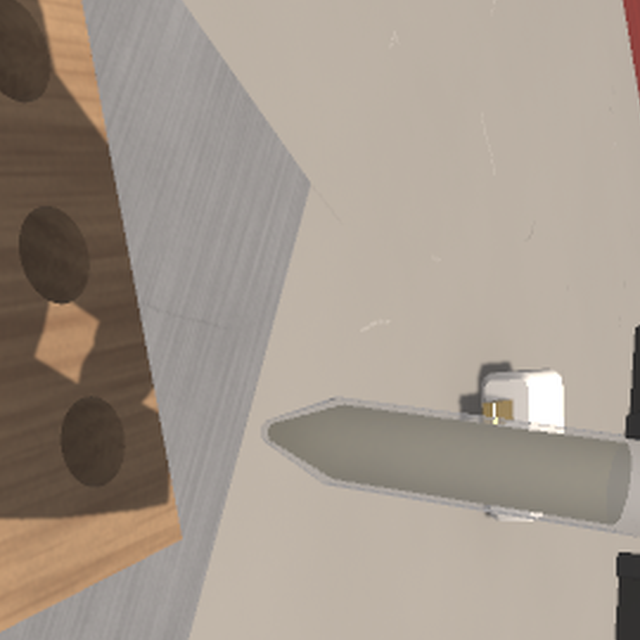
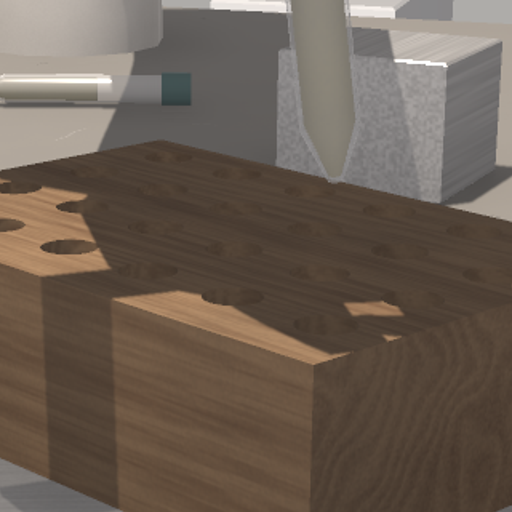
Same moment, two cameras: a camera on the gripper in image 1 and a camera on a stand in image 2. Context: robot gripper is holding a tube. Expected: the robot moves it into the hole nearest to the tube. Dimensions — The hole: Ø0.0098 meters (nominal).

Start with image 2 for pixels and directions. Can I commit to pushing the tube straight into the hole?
No. Swing the tube's rear end 7 deg right and 4 deg farther from the camera, pivoting on its tip. Move the tube 0.8 mm left. Then guide it straight in.
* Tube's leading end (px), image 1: [266, 431]
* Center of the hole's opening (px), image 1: [94, 441]
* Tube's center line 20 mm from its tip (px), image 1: [444, 457]
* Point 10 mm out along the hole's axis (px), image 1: [170, 440]
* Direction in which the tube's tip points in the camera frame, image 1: [-0.92, -0.16, 0.36]
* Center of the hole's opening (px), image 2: [326, 324]
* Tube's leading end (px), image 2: [335, 180]
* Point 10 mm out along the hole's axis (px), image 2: [327, 259]
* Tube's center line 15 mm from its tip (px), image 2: [325, 79]
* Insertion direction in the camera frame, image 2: [-0.01, 0.94, 0.33]
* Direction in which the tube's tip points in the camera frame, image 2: [0.12, 0.92, 0.38]
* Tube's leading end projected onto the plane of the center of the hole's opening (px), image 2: [331, 324]
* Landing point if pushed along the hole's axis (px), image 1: [95, 434]

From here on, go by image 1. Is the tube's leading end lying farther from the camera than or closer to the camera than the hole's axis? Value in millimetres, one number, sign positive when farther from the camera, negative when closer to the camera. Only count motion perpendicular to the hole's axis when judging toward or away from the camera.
0.2

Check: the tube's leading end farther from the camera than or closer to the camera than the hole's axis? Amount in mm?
0.2 mm farther
